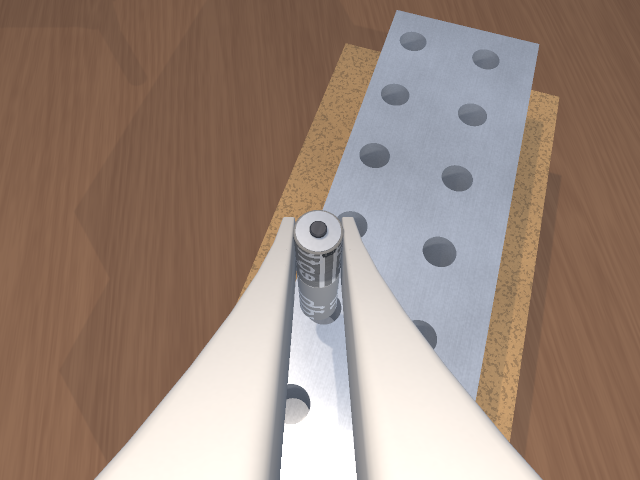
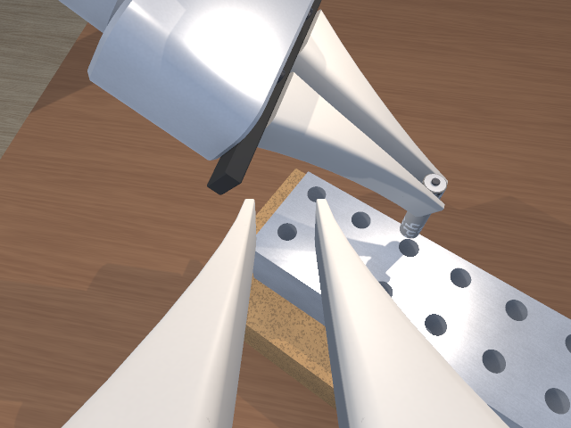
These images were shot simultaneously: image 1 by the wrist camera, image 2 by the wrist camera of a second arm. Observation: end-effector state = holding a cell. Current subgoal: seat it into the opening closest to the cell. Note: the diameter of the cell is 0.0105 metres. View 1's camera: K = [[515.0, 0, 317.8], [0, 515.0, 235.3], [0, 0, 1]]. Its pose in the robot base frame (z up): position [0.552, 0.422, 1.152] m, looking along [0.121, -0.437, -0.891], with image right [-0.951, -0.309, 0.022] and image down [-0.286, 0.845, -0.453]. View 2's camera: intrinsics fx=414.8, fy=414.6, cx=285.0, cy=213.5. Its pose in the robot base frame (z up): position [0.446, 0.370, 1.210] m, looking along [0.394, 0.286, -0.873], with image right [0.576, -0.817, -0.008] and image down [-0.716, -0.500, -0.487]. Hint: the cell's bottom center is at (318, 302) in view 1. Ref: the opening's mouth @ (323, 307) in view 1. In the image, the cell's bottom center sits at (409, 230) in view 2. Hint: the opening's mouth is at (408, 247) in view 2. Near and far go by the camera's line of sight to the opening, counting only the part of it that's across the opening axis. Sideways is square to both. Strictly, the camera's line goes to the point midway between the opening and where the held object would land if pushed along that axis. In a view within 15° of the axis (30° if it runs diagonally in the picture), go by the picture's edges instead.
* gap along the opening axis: 15.8 mm
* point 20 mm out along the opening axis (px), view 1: (325, 283)
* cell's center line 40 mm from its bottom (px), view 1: (318, 239)
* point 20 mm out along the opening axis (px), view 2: (418, 231)

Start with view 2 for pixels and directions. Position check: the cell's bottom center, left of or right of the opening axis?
left

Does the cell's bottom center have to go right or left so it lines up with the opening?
right
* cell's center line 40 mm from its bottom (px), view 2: (432, 187)
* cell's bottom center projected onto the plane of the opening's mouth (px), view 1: (317, 319)
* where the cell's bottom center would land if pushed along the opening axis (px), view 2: (402, 242)

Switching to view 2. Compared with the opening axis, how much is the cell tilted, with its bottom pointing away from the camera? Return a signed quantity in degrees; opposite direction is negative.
-1
